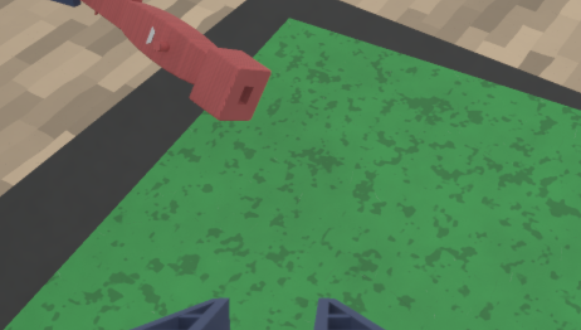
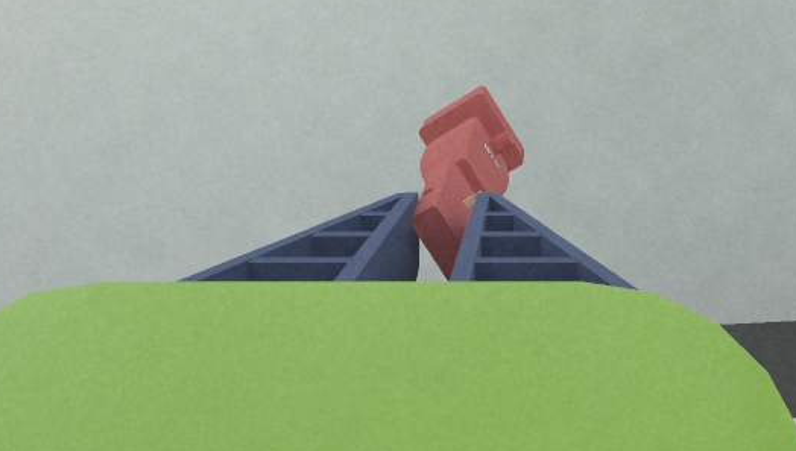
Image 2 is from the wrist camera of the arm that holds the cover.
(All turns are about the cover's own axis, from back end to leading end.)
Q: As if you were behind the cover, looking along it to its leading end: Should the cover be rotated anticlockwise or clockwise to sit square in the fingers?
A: Clockwise
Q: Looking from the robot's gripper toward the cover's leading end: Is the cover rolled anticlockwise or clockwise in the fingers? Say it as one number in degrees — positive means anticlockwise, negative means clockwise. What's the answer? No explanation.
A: 32
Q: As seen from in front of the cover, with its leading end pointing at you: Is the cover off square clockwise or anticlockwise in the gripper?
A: Clockwise
